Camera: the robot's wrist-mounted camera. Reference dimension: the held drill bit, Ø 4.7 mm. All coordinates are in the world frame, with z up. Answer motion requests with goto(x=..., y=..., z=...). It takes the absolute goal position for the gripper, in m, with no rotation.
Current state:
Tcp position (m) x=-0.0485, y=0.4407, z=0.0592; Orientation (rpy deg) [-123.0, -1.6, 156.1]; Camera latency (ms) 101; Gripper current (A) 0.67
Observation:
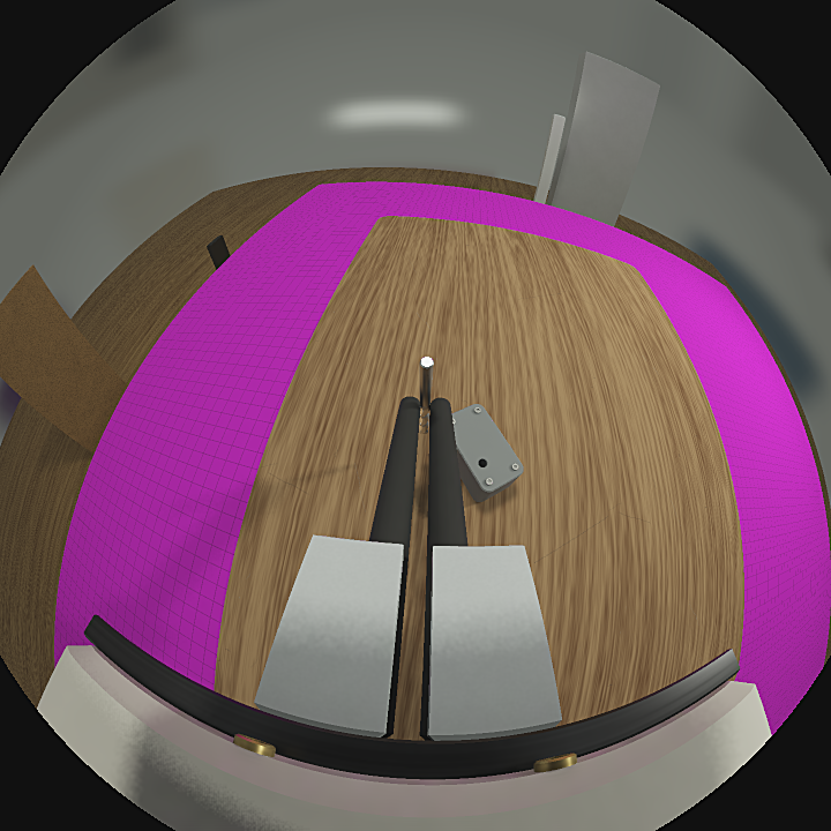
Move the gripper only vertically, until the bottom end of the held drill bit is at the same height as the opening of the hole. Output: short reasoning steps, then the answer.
Now at x=-0.0485, y=0.4407, z=0.0592
Move by x=0.0000, y=0.0000, z=-0.0054
x: -0.0485 + 0.0000 = -0.0485
y: 0.4407 + 0.0000 = 0.4407
z: 0.0592 - 0.0054 = 0.0538
Answer: goto(x=-0.0485, y=0.4407, z=0.0538)
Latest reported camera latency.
101 ms
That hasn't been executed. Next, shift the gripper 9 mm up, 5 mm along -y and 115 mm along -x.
goto(x=-0.1635, y=0.4357, z=0.0682)
